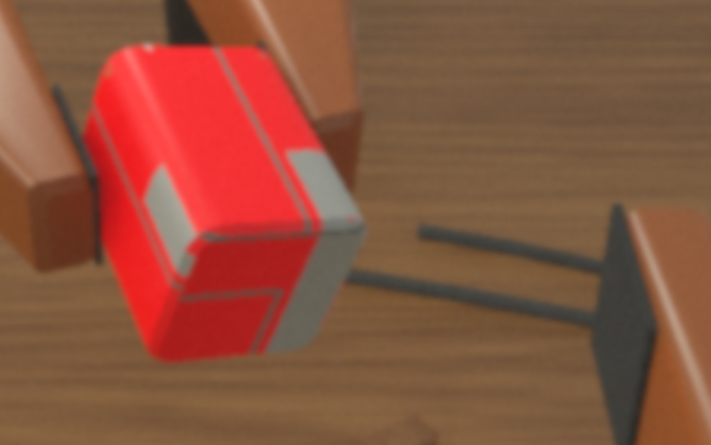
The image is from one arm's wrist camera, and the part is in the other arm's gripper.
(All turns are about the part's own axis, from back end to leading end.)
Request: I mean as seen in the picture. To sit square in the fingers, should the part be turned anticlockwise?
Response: yes
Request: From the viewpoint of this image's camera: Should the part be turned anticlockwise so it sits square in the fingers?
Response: yes
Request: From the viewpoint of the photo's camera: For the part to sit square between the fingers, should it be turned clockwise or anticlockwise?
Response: anticlockwise
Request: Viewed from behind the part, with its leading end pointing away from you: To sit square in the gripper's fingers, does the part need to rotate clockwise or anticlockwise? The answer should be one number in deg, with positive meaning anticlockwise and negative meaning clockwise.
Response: -16
